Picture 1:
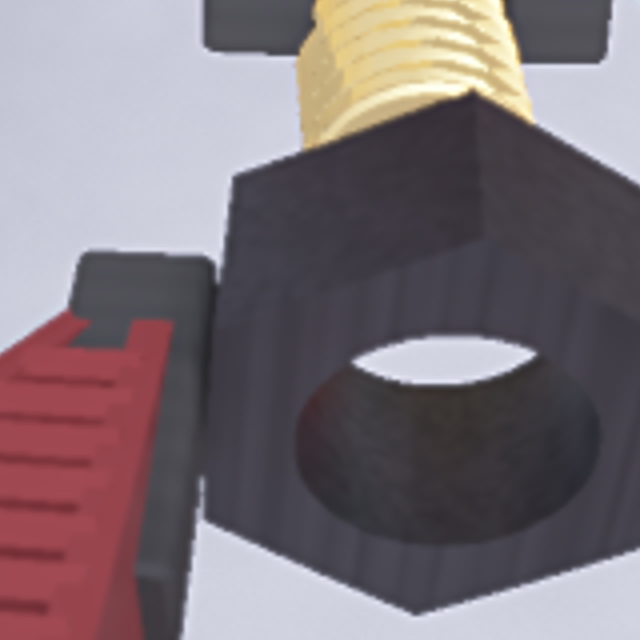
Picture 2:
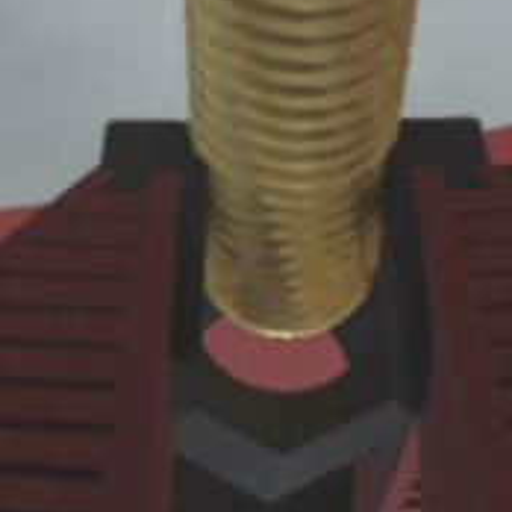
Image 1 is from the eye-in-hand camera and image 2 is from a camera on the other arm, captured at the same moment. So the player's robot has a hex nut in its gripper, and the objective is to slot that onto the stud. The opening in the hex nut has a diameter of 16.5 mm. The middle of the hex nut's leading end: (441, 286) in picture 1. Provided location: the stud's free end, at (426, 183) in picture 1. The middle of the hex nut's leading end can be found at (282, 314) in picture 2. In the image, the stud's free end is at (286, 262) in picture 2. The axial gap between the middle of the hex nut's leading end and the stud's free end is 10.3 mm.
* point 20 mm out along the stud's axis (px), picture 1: (460, 401)
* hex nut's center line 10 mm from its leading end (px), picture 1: (446, 402)
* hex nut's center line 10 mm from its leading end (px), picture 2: (272, 358)
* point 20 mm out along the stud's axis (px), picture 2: (281, 355)
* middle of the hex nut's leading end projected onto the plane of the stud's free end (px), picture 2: (285, 263)
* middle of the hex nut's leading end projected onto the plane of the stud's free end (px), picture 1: (424, 182)
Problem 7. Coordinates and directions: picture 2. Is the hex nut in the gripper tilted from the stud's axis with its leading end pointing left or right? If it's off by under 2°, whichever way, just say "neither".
right
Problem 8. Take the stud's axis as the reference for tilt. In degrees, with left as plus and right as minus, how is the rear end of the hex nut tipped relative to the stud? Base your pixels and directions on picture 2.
+5°
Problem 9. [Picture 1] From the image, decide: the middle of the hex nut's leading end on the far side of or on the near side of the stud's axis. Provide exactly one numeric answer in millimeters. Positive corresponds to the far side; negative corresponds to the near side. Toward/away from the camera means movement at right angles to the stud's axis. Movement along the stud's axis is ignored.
0
